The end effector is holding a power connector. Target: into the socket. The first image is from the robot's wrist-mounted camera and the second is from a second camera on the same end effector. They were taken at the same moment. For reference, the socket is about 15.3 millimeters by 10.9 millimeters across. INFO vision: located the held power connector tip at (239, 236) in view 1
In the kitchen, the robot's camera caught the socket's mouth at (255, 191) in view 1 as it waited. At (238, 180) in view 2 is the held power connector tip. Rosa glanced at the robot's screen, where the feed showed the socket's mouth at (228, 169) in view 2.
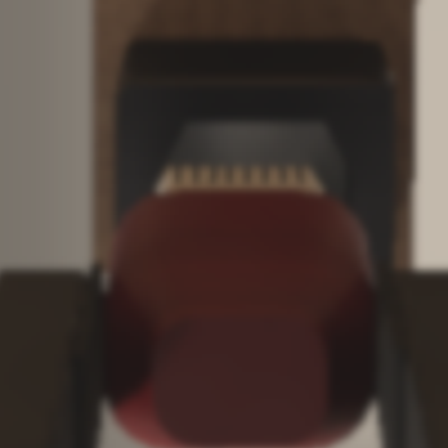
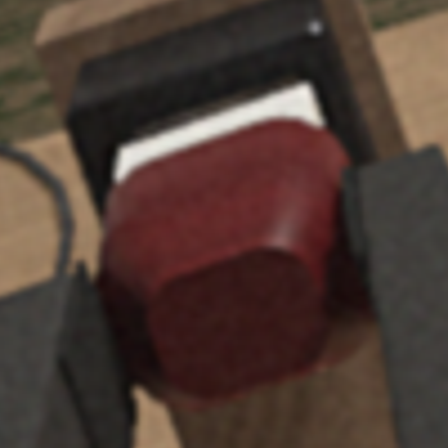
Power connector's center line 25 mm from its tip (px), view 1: (239, 361)
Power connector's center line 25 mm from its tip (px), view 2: (238, 303)
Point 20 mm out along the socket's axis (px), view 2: (227, 258)
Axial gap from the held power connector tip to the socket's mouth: 7.5 mm
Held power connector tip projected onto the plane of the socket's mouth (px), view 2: (238, 150)
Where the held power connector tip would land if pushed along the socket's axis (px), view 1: (239, 206)
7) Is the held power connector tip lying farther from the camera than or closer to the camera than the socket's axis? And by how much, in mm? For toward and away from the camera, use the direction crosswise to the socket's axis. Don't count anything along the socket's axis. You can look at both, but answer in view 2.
Closer, 1.6 mm
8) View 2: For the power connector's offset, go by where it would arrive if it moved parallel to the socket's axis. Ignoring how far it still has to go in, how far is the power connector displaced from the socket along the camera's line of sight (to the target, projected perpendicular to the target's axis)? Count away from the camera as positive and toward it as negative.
-1.6 mm
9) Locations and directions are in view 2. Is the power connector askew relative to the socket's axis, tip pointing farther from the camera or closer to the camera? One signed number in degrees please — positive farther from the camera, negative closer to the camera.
0
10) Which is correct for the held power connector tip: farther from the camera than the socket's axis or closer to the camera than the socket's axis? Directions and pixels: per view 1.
Farther
